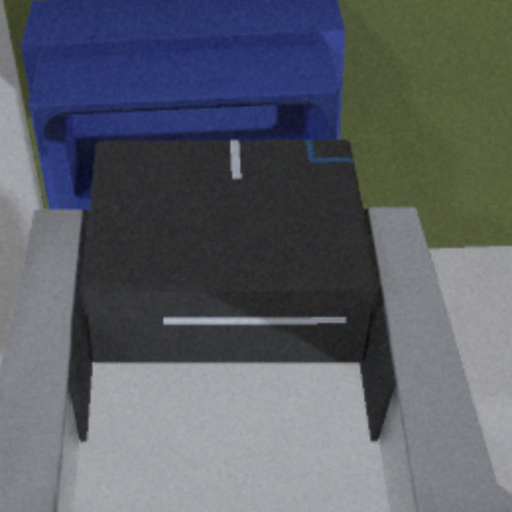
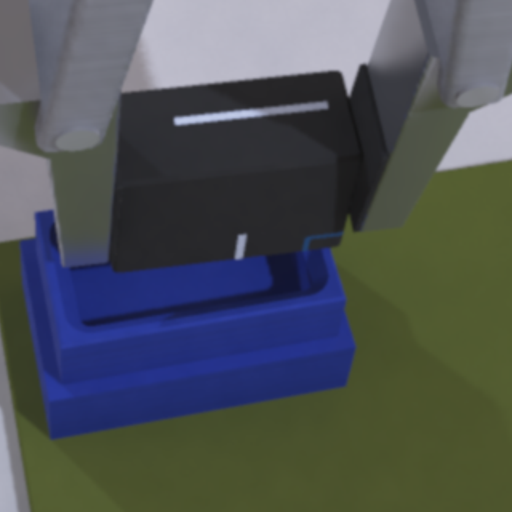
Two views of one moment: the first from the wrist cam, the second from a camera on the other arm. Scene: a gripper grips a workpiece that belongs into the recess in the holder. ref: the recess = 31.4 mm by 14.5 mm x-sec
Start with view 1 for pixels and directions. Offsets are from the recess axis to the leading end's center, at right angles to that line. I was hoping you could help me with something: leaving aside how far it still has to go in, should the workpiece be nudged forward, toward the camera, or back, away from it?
back

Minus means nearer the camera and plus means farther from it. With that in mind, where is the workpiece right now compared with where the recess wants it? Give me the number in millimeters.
-1.9 mm

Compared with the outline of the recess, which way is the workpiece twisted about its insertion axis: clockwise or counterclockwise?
It's twisted clockwise.

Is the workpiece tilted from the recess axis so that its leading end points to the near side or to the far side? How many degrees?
Near side, 3 deg

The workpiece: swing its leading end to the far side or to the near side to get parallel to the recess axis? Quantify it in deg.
Far side, 3 deg

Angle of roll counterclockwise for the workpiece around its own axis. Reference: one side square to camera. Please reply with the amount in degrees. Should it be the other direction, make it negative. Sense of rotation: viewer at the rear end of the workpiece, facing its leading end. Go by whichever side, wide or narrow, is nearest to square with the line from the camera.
-3

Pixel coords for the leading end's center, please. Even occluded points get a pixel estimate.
(222, 177)

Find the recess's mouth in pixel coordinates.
(187, 163)

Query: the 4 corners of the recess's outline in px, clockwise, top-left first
(58, 125), (311, 113), (308, 200), (73, 210)

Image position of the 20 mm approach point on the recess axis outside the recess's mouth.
(187, 280)

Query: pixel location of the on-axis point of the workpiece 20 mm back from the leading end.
(227, 309)

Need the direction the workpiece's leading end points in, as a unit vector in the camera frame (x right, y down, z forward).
[0.01, -0.64, 0.77]

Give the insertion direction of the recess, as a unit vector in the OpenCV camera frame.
[0.01, -0.59, 0.80]

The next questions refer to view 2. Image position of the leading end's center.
(219, 217)

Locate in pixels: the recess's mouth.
(188, 253)

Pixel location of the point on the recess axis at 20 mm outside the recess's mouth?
(195, 168)

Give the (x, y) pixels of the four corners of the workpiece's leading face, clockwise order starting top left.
(103, 189), (317, 165), (336, 245), (116, 271)

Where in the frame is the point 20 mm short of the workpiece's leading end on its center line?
(230, 135)

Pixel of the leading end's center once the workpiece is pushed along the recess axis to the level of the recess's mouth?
(217, 237)

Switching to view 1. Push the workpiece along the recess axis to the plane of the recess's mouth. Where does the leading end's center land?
(220, 151)

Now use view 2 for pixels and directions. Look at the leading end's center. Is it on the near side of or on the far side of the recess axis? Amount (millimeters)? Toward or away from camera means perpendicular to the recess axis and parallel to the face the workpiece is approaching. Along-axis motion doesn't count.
Far side, 3.0 mm

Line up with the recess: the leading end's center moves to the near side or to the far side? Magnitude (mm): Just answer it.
Near side, 3.0 mm
